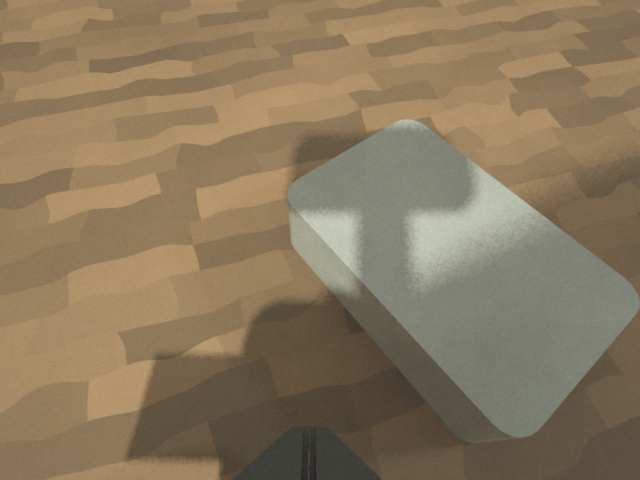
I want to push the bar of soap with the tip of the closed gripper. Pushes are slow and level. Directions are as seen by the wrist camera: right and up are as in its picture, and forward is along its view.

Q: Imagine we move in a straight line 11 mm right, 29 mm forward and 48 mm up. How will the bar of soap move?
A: It slides, and turns clockwise by about 20° (seen from above).

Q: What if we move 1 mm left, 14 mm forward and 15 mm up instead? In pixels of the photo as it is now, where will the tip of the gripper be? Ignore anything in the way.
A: (307, 357)

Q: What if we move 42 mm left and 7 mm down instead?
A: (132, 466)

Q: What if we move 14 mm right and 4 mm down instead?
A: (367, 454)

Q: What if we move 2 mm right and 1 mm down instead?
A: (316, 443)
